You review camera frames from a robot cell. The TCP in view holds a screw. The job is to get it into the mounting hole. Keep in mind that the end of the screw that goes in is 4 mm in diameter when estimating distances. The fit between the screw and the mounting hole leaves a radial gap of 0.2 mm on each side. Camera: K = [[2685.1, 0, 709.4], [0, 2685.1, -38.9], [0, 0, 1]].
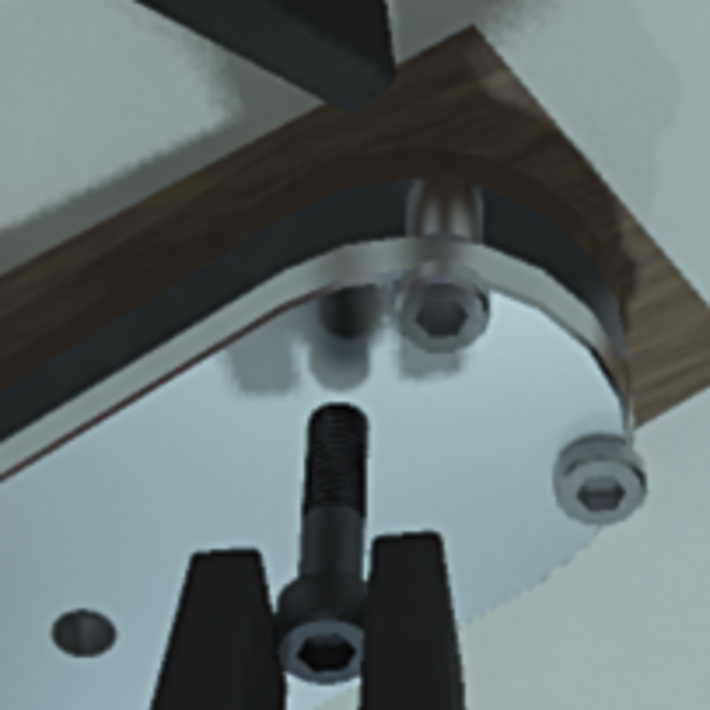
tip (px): (338, 422)
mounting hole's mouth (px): (83, 633)
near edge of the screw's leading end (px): (342, 399)
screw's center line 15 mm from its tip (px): (329, 604)
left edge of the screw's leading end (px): (306, 419)
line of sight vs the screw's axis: 44°
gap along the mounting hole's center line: 3.8 mm
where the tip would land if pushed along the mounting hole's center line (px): (341, 384)
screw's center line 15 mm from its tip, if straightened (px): (325, 586)
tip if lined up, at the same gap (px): (76, 674)

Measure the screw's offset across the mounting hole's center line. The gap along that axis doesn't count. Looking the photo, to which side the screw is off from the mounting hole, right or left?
Right

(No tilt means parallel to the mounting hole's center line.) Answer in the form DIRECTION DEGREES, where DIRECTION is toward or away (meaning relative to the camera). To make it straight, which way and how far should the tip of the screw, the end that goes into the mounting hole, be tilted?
away 5

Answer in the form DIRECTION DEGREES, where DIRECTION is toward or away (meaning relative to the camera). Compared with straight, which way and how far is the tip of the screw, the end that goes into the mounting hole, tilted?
toward 5

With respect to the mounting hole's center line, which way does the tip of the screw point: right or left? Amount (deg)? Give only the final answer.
left, 1°

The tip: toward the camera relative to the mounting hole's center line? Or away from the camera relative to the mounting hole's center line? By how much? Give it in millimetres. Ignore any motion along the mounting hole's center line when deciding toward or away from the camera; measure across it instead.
toward, 23.0 mm

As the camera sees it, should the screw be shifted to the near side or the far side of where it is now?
the far side
